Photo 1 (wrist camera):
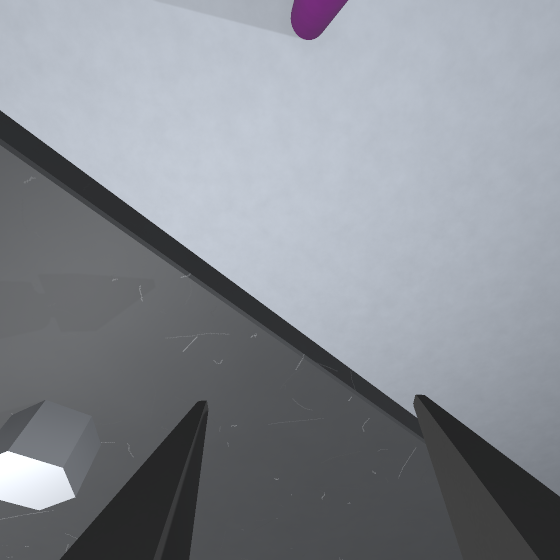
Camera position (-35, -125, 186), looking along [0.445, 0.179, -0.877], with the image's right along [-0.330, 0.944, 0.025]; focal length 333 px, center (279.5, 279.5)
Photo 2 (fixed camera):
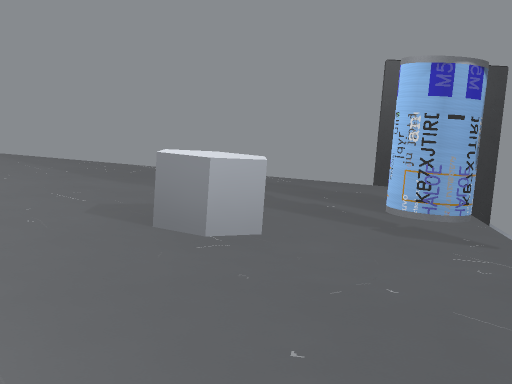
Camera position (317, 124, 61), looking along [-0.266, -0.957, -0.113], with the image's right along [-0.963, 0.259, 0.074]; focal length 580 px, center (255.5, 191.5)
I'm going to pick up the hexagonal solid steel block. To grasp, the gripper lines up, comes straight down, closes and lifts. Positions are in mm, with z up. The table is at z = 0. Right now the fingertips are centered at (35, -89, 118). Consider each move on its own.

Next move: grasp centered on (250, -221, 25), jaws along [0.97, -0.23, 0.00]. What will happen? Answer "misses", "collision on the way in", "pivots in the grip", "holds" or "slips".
collision on the way in

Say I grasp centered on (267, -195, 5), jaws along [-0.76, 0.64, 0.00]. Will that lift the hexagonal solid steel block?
No

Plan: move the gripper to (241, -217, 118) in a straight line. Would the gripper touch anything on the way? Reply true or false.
false

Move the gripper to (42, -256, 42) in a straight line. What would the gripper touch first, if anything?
The can
